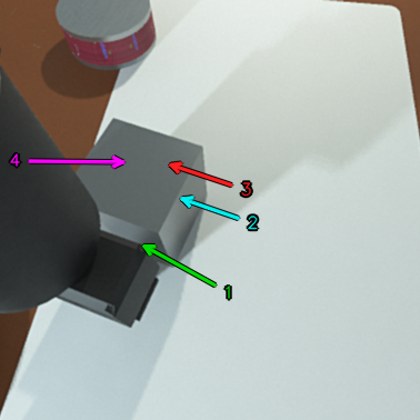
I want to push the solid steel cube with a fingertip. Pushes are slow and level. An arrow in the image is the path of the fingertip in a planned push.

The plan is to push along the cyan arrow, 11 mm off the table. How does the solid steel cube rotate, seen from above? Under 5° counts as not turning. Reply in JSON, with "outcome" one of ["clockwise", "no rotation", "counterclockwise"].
{"outcome": "counterclockwise"}
